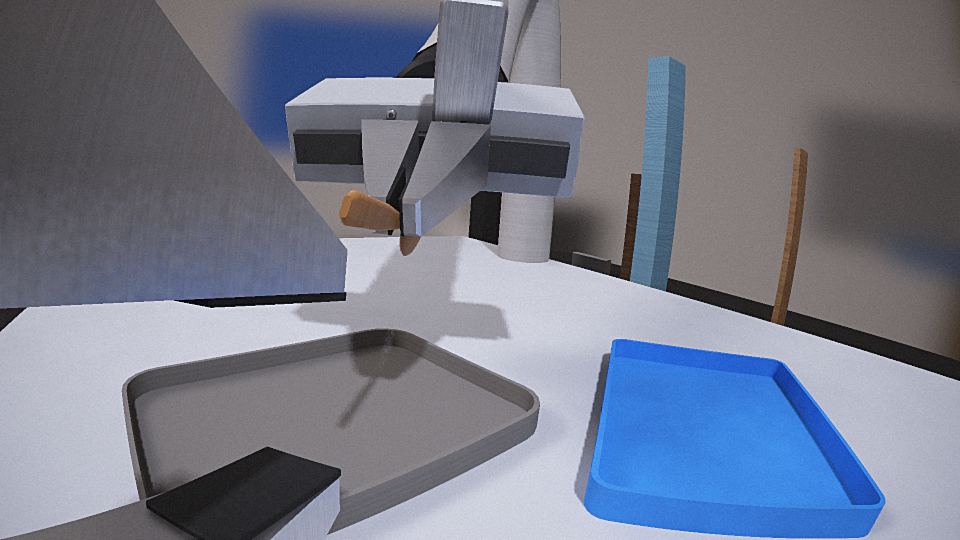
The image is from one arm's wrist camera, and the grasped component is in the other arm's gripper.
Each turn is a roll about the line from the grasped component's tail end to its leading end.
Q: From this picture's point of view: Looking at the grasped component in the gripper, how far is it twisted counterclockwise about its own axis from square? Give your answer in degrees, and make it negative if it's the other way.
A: -13

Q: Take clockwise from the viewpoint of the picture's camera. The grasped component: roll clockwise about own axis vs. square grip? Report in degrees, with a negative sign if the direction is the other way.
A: 13
